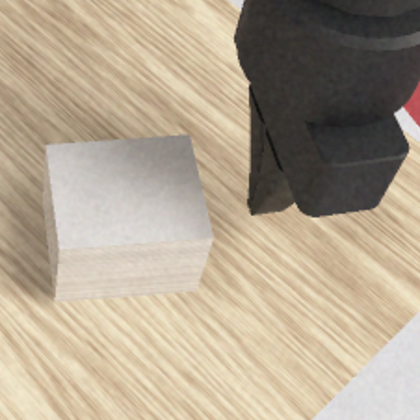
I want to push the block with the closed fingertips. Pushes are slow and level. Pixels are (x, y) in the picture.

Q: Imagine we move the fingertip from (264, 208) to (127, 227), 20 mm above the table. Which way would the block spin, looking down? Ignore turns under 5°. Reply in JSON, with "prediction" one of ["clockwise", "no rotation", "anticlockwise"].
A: {"prediction": "no rotation"}
